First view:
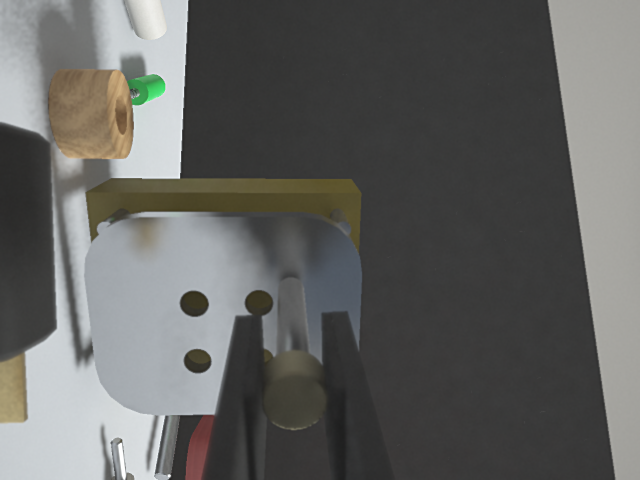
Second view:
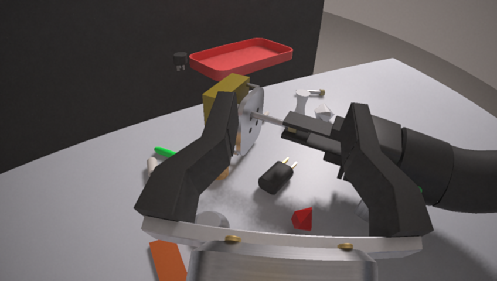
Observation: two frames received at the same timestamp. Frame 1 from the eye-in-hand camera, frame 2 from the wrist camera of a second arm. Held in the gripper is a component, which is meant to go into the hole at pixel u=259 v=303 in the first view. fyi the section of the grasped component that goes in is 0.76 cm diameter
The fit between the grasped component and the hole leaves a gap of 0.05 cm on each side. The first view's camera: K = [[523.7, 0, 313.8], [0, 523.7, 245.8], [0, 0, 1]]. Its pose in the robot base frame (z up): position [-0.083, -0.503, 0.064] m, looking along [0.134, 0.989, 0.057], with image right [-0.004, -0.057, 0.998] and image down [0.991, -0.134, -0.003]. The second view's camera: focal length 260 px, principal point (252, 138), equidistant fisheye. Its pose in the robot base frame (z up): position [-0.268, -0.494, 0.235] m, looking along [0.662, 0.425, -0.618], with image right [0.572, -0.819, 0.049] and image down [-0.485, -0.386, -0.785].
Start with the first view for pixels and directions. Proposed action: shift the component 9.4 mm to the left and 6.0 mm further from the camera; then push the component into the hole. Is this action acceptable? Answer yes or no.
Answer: Yes. It's already straight, so go ahead.
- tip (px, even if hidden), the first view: (290, 288)
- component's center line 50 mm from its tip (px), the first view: (294, 379)
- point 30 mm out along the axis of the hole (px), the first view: (253, 351)
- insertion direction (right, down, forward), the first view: [-0.06, -0.30, 0.95]
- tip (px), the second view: (251, 113)
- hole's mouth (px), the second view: (251, 117)
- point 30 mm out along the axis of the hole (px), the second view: (273, 124)
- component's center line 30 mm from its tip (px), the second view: (274, 120)
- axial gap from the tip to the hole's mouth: 2.3 mm
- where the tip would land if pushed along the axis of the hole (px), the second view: (249, 113)
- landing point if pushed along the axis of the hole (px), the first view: (290, 285)
